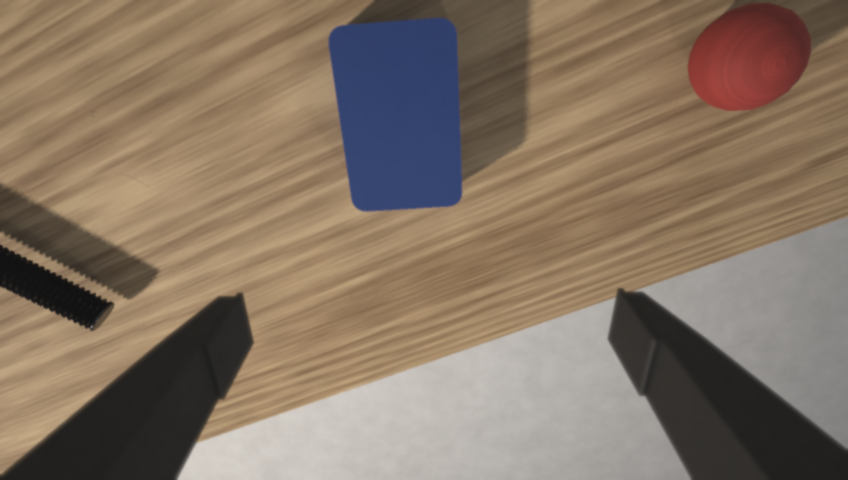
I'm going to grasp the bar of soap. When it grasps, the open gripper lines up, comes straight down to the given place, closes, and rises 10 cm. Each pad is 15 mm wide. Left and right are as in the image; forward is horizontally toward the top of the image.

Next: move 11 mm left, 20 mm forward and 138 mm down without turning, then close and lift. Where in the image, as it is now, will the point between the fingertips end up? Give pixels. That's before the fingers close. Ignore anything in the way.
[405, 116]

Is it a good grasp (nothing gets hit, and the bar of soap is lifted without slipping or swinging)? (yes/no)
yes

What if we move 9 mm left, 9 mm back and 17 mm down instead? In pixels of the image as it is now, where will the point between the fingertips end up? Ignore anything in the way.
[397, 306]

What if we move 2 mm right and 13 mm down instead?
[437, 286]

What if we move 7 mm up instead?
[429, 333]
